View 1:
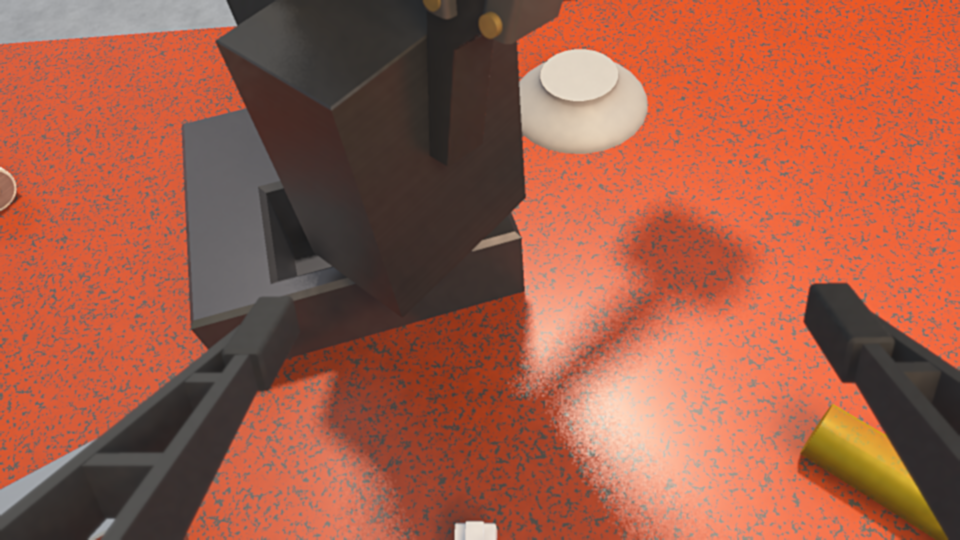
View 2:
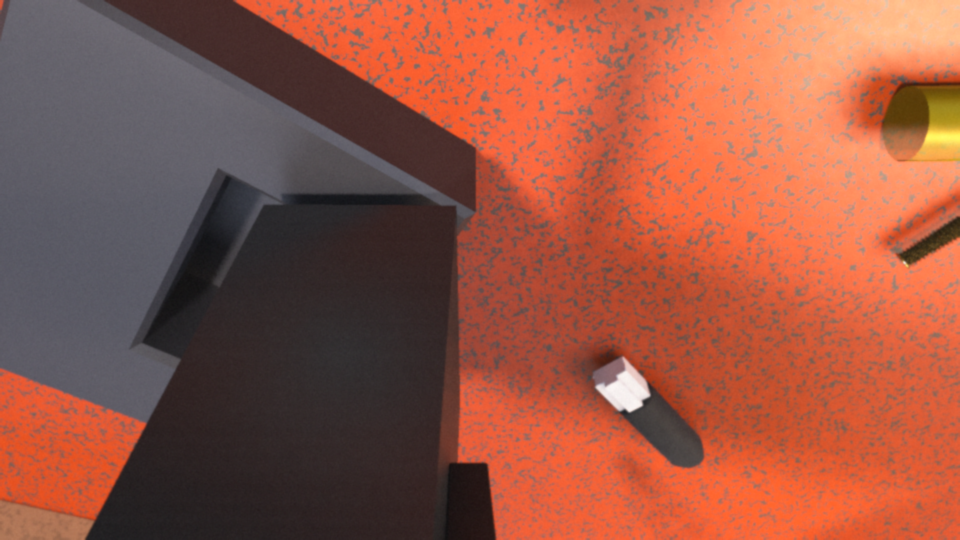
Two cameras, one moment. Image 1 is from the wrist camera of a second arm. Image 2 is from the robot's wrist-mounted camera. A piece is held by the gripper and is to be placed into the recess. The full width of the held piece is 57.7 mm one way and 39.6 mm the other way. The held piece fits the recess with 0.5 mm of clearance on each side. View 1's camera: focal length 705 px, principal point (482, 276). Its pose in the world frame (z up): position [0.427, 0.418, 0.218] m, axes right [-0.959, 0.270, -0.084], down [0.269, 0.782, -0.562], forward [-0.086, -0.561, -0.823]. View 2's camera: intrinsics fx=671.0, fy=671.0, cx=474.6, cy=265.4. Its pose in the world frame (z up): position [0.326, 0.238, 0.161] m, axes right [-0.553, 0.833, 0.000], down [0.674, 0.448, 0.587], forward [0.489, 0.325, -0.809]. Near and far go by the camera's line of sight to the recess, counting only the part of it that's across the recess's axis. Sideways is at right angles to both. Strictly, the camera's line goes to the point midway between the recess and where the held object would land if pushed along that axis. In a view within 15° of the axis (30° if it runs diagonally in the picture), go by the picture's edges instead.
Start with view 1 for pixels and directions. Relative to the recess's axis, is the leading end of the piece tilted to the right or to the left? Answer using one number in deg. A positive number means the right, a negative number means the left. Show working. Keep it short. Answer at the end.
Leading end at (421, 226)
50 mm back along its center line: (391, 106)
If it were straight, that would be at (392, 108)
The difference has a component of 0.2 px to the right
At about 3.8 px/mm, that's 0.2 / 3.8 = 0.1 mm
Its rear end leans asin(0.1 / 50) = 0° that way
So: 0
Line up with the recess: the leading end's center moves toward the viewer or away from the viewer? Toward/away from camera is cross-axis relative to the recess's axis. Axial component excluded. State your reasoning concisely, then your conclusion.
View 1: leading end at (421, 226), recess at (353, 208)
View 2: leading end at (372, 312), recess at (258, 308)
Let g be the gap along the axis, d the offset away from view 1's camera, and s the offset to the right in view 1
s ≈ 19.8 mm
In view 1 it looks -12.1 mm out along the axis: 0.67 g + 0.74 d - 0.04 s = -12.1
In view 2 it looks 23.9 mm across the axis (right is positive): -1.0 d + 0.08 s = 23.9
Solving: g = 7.8 mm, d = -22.3 mm
So: away
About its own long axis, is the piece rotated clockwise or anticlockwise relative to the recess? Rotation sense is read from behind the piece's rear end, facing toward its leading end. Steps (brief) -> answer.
Across its leading end, its midline runs from (357, 284) to (479, 173)
Matched to the recess, that would run from (334, 249) to (506, 203)
So it's rolled about 34° anticlockwise
So: anticlockwise
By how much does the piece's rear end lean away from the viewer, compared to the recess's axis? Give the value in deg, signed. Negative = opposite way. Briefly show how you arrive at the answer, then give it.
Leading end at (421, 226)
50 mm back along its center line: (391, 106)
If it were straight, that would be at (392, 108)
The difference has a component of 2.1 px away from the viewer
At about 2.58 px/mm, that's 2.1 / 2.58 = 0.8 mm
Its rear end leans asin(0.8 / 50) = 1° that way, so its leading end points toward the viewer
So: 1
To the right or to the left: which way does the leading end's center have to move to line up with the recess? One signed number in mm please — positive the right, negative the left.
-19.8
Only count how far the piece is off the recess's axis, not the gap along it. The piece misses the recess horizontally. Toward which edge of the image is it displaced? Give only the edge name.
right
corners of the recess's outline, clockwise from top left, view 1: (263, 189), (422, 147), (449, 230), (275, 277)
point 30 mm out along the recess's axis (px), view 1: (330, 146)
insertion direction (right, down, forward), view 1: [0.08, 0.56, 0.82]
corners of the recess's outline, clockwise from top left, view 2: (223, 179), (389, 264), (284, 408), (138, 348)
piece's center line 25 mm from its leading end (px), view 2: (355, 392)
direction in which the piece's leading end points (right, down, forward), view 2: [0.01, -0.58, 0.81]
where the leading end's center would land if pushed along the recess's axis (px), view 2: (376, 292)
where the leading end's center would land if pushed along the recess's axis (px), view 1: (425, 240)
